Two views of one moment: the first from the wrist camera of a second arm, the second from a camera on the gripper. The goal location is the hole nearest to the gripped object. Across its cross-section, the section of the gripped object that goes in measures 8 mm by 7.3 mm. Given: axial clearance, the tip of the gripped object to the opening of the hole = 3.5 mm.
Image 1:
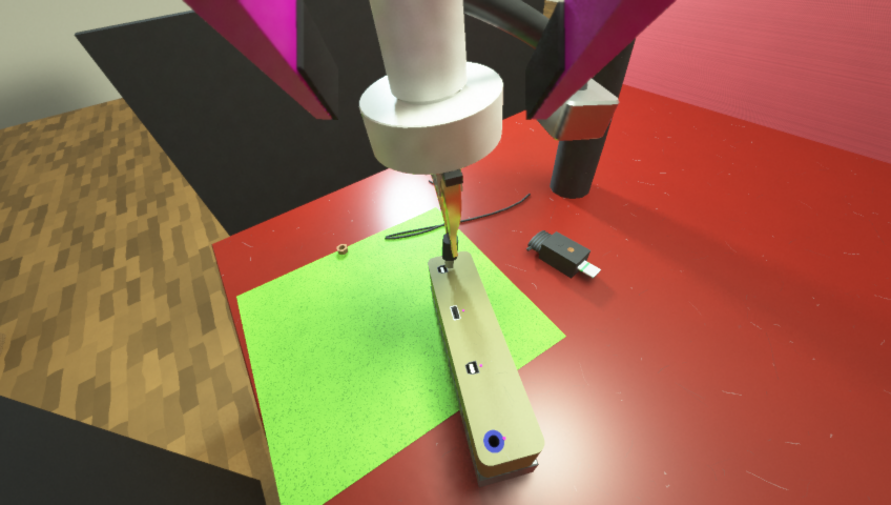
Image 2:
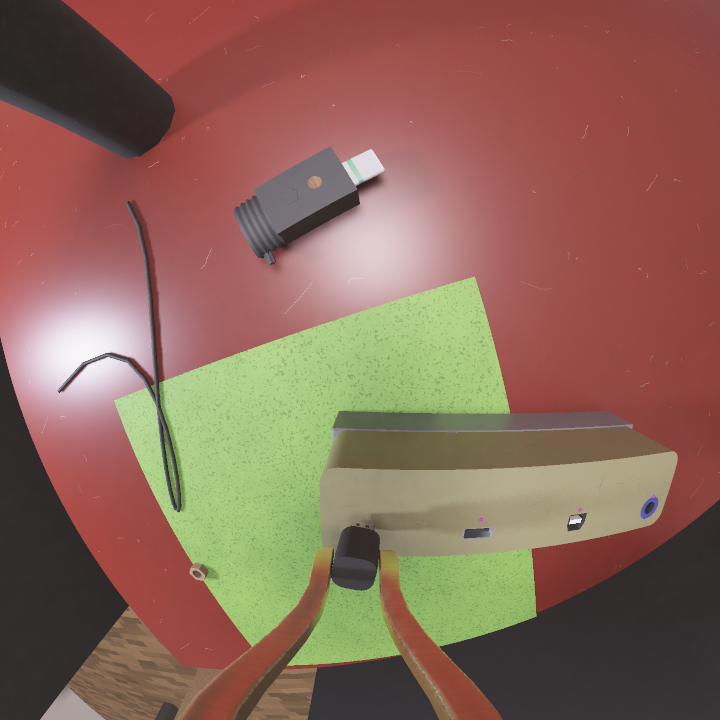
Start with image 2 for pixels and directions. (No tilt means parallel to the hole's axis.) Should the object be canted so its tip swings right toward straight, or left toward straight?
Left
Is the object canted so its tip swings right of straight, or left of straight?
Right
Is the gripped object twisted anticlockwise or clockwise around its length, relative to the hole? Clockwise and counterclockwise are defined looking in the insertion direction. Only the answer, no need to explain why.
clockwise
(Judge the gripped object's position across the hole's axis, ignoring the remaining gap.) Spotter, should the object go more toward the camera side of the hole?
No
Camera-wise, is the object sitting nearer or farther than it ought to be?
nearer
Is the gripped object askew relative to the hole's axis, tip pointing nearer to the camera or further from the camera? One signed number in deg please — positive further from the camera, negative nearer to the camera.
6
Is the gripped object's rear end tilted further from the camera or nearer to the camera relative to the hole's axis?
nearer
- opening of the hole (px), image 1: [442, 269]
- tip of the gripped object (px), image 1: [448, 265]
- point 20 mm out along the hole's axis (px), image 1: [440, 254]
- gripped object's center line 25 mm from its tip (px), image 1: [450, 244]
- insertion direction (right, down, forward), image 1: [0.08, 0.67, 0.74]
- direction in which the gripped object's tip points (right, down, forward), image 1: [-0.02, 0.71, 0.70]
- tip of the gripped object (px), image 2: [362, 526]
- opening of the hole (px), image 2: [362, 534]
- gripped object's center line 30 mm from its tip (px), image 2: [354, 570]
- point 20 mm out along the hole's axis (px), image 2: [359, 565]
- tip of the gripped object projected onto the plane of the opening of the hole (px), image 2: [362, 521]
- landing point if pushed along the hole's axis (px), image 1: [449, 267]
